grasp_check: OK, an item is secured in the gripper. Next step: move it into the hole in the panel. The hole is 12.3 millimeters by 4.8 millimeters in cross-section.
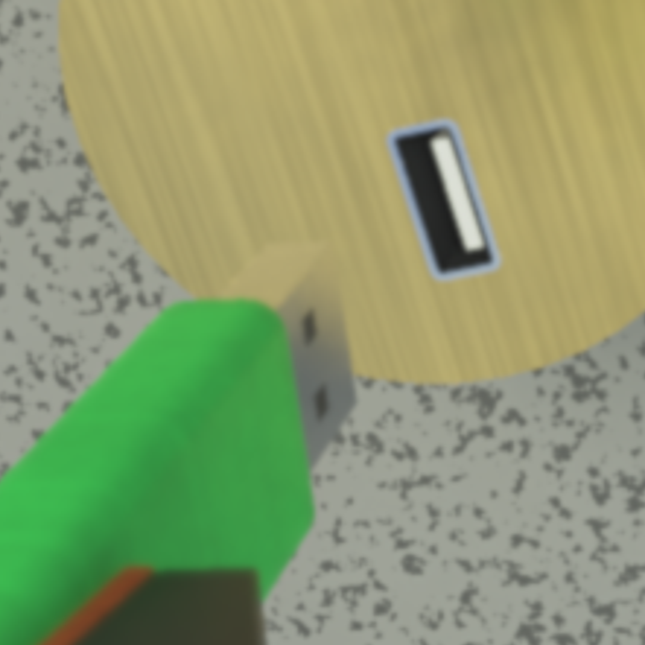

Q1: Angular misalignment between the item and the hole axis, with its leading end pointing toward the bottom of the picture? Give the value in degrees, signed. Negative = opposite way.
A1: 0
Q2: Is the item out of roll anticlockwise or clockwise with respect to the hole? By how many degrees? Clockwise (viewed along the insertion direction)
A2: 10 deg clockwise
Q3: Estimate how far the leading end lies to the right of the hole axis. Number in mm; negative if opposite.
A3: -0.5
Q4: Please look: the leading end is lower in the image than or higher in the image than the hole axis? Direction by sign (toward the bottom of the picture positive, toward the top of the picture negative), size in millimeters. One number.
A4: -2.9
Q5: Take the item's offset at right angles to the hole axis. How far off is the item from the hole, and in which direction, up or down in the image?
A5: 2.9 mm up
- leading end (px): (313, 323)
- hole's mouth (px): (444, 200)
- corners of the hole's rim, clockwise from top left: (392, 136), (450, 124), (495, 263), (438, 275)
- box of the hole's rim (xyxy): [392, 124, 495, 275]
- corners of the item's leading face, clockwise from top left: (266, 242), (334, 239), (359, 404), (293, 406)
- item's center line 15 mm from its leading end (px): (219, 445)
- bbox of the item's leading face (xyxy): [266, 239, 359, 406]
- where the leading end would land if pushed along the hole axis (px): (435, 167)
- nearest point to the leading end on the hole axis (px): (324, 363)
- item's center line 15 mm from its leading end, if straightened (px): (218, 445)
